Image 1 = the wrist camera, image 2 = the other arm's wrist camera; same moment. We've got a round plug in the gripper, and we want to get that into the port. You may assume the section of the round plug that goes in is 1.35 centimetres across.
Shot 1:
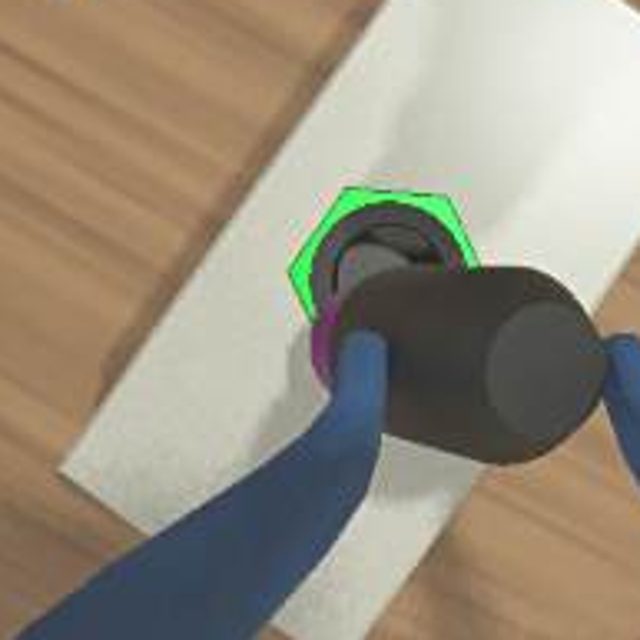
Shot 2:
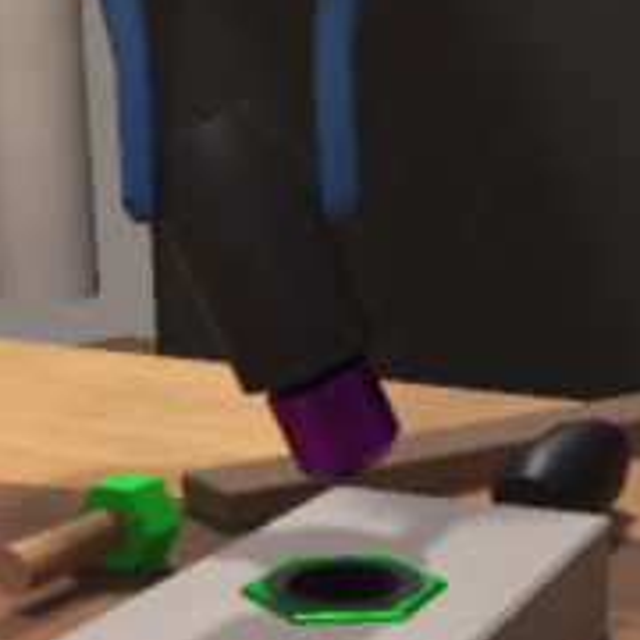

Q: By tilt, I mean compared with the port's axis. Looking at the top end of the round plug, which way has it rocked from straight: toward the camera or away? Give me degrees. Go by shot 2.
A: Toward the camera, 3°
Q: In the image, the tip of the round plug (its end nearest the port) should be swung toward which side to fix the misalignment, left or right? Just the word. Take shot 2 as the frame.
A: left
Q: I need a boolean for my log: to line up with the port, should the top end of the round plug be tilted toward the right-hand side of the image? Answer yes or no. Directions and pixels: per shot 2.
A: yes
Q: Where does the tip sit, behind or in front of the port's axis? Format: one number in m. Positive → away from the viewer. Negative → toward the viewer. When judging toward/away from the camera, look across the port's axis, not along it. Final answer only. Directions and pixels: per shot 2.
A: 0.007
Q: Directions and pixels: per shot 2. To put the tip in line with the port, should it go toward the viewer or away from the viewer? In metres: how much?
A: 0.007 m toward
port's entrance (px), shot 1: (389, 280)
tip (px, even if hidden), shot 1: (360, 343)
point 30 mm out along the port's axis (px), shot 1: (383, 283)
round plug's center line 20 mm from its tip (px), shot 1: (433, 354)
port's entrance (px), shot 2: (343, 582)
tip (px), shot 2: (356, 462)
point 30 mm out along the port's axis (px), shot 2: (338, 332)
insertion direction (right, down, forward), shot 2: [0.04, 0.96, 0.27]
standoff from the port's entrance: 0.013 m
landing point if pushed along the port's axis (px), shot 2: (357, 563)
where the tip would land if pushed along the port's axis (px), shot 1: (365, 338)
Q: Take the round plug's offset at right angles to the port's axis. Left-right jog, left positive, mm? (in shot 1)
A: -3 mm
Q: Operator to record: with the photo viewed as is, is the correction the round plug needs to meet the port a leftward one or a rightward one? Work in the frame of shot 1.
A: Rightward
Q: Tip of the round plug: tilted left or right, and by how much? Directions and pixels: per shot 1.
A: Left by 23°
